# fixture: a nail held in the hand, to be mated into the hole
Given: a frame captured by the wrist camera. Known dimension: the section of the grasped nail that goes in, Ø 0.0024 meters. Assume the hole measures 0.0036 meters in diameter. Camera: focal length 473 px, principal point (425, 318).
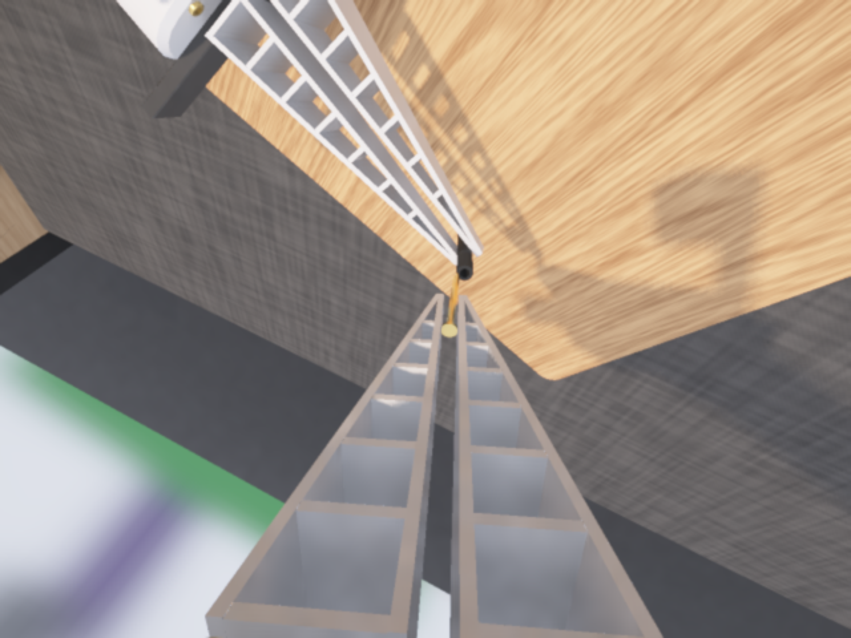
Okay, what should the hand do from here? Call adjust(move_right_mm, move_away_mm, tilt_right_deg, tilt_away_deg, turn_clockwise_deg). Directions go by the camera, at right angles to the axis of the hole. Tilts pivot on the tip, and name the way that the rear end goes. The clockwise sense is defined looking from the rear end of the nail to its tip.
adjust(2.6, 0.6, 4, -8, 0)
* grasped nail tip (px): (457, 272)
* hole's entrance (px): (464, 273)
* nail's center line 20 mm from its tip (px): (452, 307)
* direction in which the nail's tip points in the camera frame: [0.13, -0.64, 0.76]
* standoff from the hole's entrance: 0.8 mm
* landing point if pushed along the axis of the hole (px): (457, 271)
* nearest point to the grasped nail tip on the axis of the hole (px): (464, 274)
